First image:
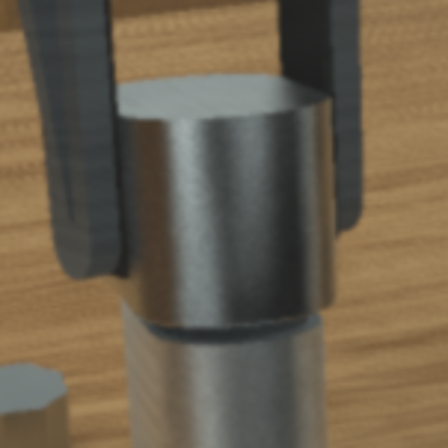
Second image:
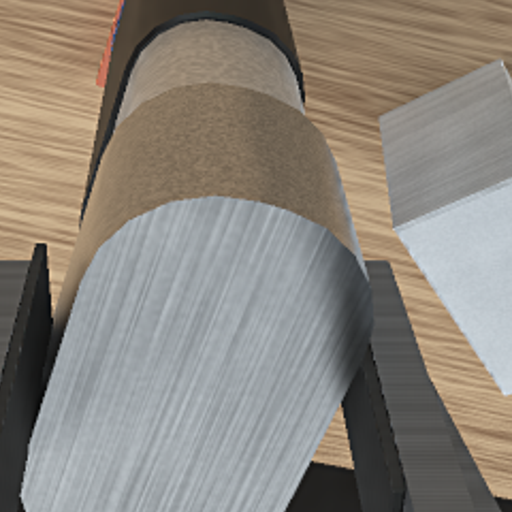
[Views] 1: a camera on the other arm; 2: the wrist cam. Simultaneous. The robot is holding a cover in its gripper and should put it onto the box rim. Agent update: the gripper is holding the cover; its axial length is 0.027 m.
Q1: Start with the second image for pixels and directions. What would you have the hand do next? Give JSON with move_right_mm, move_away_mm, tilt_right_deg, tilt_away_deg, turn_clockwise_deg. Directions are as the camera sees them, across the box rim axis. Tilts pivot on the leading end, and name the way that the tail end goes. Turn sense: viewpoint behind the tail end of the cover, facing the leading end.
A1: {"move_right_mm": 0.0, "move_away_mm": 0.0, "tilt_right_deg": 0, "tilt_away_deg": 0, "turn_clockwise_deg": 0}
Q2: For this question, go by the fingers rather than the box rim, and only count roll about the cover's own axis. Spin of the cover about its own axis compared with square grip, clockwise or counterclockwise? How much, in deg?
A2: 18.1 degrees clockwise
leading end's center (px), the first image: [216, 286]
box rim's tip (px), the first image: [216, 305]
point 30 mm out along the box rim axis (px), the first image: [204, 91]
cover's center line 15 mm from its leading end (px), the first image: [209, 180]
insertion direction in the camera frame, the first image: [0.08, 0.96, 0.28]
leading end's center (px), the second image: [187, 271]
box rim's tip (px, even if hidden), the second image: [187, 259]
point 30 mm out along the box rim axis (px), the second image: [186, 416]
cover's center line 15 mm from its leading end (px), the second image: [187, 343]
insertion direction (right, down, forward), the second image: [0.00, -0.54, 0.84]
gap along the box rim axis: 3 mm
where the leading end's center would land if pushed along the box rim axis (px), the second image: [187, 259]
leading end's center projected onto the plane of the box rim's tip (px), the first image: [217, 305]
